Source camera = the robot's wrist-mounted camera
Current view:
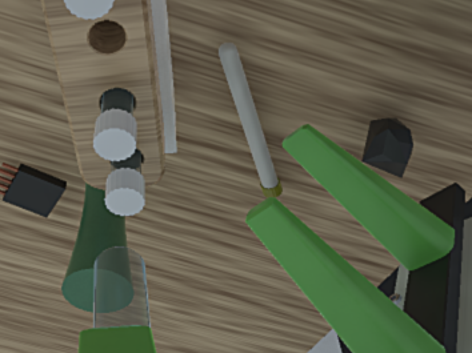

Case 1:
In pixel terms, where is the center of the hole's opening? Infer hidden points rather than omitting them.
(107, 38)
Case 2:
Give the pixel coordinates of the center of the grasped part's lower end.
(119, 264)
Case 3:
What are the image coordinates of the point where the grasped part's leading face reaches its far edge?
(117, 281)
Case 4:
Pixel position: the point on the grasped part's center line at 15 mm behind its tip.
(121, 314)
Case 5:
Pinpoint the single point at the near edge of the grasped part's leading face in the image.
(120, 246)
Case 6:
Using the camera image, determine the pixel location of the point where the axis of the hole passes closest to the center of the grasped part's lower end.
(84, 247)
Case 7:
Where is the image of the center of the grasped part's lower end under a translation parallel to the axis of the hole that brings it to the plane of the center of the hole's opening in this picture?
(130, 52)
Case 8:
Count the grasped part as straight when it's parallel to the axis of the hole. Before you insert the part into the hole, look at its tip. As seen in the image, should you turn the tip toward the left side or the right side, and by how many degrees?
The right side, 3 degrees
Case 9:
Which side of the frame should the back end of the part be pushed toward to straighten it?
Left
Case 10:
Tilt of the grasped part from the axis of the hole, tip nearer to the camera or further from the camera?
further
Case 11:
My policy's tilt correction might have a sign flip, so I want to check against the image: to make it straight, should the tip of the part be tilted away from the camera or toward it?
The tip should be tilted toward the camera.
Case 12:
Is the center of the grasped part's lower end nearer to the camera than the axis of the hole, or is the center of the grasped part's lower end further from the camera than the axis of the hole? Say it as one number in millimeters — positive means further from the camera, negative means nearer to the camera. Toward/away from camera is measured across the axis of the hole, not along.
+5
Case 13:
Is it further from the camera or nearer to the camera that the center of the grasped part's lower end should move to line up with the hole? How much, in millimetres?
nearer, 5 mm
